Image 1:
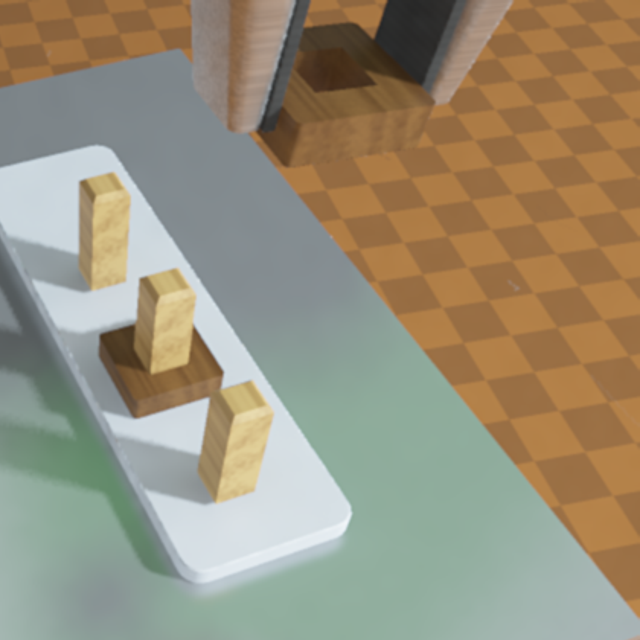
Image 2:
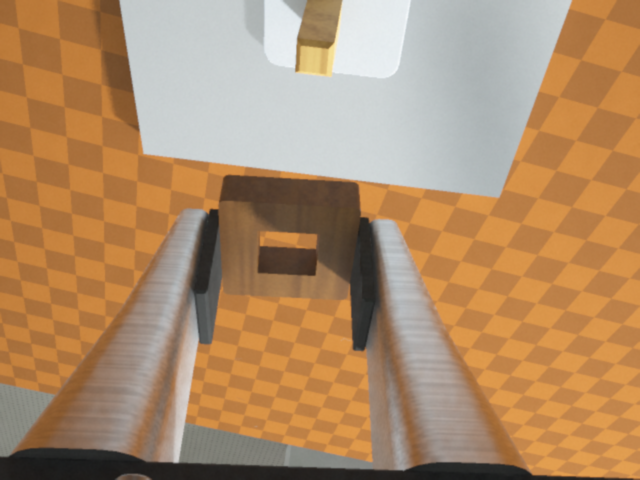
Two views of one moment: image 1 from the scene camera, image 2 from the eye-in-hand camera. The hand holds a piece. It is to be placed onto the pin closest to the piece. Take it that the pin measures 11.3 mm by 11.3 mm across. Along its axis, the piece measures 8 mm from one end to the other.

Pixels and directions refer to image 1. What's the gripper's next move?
Tilt the piece's back end 5 degrees to the left and 4 degrees toward the viewer, pivoting on its leading end. Shift the piece 2 mm to the left and 2 mm toward the viewer. Then push it straight on.
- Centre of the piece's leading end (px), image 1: [315, 114]
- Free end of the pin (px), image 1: [243, 397]
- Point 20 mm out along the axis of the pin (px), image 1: [256, 336]
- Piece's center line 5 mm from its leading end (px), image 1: [323, 87]
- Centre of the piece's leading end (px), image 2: [289, 227]
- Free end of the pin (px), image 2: [313, 60]
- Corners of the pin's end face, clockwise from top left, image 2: [300, 45], [328, 49], [326, 74], [299, 71]
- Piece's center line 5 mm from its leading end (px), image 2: [288, 243]
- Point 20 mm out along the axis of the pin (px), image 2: [305, 95]
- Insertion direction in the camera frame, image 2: [0.10, -0.69, 0.71]
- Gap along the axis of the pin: 73 mm
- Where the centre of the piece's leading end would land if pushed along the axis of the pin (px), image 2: [322, 61]
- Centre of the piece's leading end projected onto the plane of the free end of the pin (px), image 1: [253, 394]

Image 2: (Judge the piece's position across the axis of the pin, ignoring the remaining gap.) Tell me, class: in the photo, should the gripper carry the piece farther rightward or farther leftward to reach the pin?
It should carry it farther leftward.

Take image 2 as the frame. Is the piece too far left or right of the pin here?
right

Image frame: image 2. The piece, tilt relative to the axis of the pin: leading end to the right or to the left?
Left

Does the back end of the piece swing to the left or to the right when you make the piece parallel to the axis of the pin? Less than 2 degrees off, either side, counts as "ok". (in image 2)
Left
